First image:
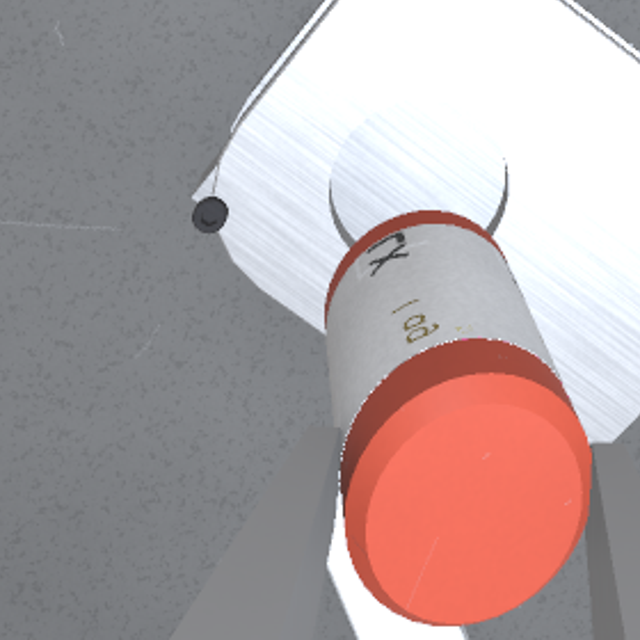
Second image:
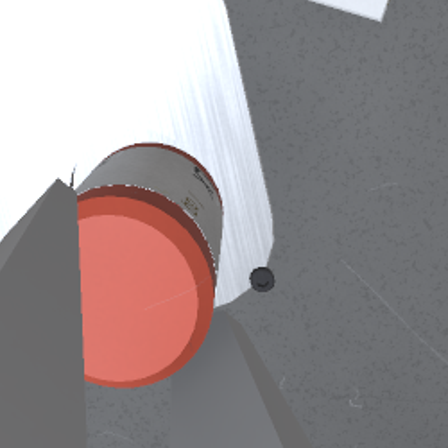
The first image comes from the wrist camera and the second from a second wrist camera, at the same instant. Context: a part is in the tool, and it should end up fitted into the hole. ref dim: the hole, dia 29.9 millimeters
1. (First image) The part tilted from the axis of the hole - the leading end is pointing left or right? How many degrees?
6.6 deg left

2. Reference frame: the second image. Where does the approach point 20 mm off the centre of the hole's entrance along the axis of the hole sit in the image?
(129, 228)

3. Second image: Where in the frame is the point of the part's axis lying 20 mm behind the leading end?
(137, 244)

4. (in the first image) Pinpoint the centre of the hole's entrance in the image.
(419, 188)

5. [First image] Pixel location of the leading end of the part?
(418, 296)

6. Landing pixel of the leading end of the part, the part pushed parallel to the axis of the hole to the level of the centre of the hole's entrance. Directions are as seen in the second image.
(157, 174)

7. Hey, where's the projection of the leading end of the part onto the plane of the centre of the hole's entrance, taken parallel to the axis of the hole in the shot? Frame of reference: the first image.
(414, 227)

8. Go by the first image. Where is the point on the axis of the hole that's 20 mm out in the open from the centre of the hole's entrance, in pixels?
(423, 247)

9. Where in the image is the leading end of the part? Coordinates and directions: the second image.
(152, 210)

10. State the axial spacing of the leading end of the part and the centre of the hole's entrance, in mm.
22

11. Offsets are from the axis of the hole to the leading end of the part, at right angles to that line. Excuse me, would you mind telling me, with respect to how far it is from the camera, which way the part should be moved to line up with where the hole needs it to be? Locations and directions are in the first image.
Nearer the camera

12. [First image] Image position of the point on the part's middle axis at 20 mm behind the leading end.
(441, 381)

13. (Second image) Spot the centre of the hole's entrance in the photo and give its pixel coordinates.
(136, 193)

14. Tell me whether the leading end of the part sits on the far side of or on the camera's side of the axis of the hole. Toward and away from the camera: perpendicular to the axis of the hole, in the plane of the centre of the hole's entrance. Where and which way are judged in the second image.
Camera's side

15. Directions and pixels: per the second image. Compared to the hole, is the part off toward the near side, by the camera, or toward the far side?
Toward the near side, 5 mm.
